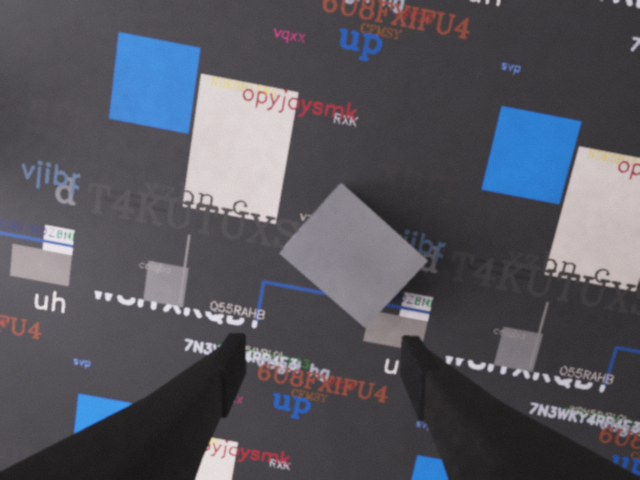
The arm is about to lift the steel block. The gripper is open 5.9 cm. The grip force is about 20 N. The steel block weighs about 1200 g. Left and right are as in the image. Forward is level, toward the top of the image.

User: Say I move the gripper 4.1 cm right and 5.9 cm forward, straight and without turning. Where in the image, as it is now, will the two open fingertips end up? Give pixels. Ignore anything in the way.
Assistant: (355, 199) and (519, 201)

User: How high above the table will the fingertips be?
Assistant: 11.3 cm

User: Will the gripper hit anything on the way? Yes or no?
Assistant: No

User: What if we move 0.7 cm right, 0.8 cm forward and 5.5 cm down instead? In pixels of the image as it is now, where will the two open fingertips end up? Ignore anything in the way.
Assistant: (280, 295) and (392, 296)

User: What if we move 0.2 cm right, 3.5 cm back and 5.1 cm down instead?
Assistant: (272, 375) and (383, 376)
